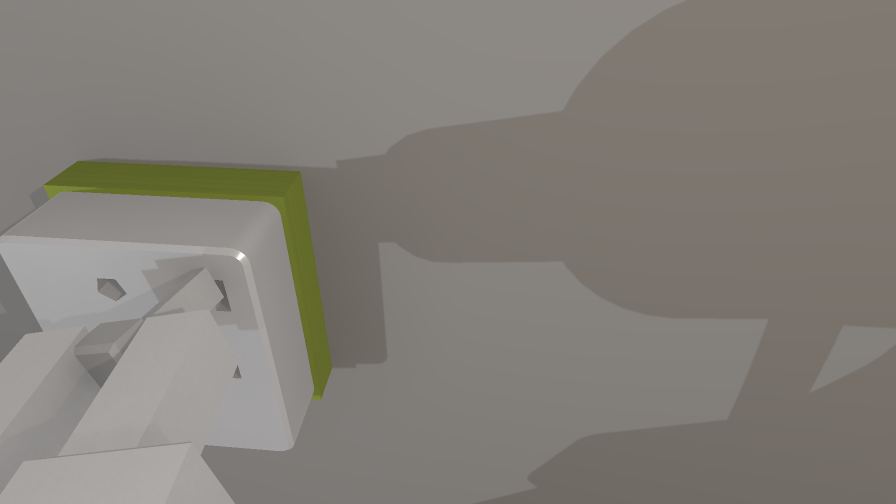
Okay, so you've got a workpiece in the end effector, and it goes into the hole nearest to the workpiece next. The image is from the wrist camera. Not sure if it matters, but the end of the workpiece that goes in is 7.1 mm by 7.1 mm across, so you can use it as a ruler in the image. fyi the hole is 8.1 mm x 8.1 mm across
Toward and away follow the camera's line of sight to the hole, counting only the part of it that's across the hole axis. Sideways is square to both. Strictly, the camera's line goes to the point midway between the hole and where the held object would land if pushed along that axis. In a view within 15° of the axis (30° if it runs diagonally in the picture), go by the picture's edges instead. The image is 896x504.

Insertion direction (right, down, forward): [0.09, -0.57, 0.82]
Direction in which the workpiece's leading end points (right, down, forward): [0.26, -0.53, 0.81]
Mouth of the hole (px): [207, 295]

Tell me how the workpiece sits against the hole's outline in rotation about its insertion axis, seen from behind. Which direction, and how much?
Counterclockwise, 19 degrees

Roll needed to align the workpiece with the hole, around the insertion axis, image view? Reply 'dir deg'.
cw 19
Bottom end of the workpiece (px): [201, 284]

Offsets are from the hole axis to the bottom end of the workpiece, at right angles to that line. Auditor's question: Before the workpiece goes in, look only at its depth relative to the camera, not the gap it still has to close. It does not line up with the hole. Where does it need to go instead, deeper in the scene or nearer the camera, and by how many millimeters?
Deeper in the scene, 3 mm

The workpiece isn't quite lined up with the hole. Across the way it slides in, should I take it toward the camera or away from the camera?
away
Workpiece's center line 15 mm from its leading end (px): [148, 333]

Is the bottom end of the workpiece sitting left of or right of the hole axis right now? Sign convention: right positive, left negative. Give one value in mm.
-2

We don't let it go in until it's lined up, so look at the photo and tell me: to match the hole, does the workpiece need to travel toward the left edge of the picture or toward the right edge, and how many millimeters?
Toward the right edge, 2 mm
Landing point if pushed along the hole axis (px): [203, 281]
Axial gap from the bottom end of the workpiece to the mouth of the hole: 1 mm

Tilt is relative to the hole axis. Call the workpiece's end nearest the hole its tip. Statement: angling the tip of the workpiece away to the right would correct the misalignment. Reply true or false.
false

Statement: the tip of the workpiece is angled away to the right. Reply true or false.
true
